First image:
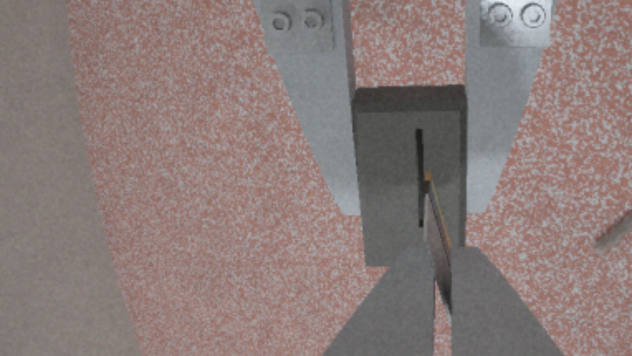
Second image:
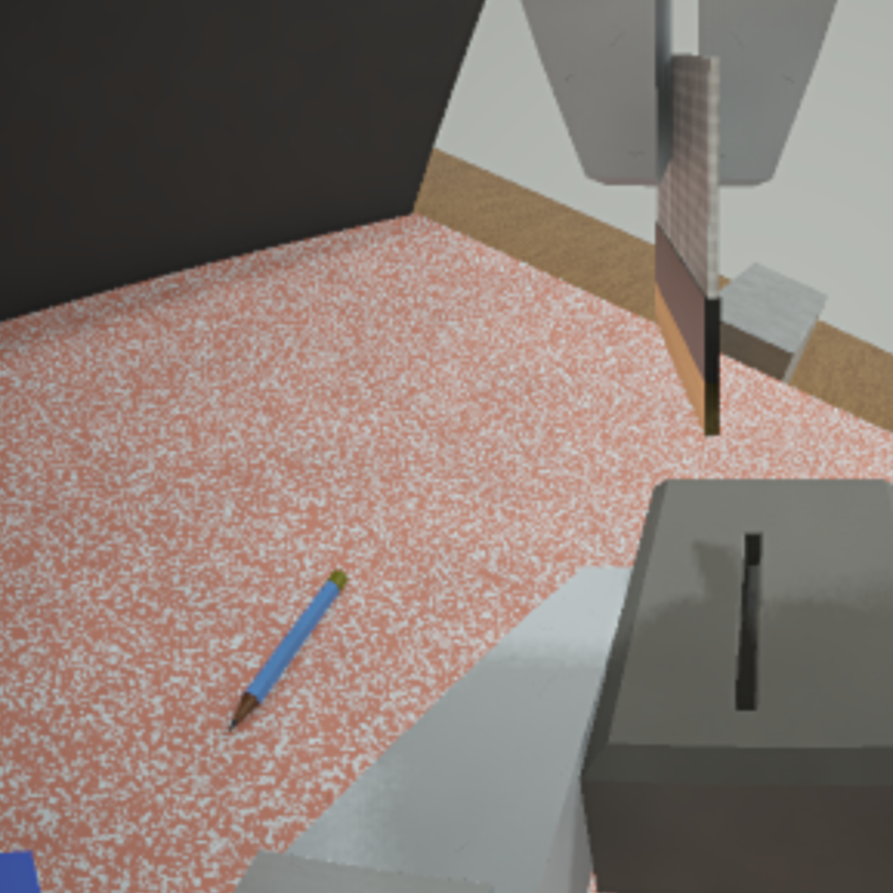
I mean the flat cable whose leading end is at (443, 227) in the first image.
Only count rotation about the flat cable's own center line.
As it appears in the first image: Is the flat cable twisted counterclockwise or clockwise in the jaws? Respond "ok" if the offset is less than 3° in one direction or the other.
counterclockwise
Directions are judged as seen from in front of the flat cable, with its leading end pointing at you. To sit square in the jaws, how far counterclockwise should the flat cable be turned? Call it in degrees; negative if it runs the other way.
13
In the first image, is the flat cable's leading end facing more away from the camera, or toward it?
away
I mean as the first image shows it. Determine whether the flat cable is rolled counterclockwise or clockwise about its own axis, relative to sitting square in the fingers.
counterclockwise
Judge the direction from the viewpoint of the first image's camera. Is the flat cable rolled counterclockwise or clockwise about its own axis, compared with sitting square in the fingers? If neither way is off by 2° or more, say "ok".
counterclockwise
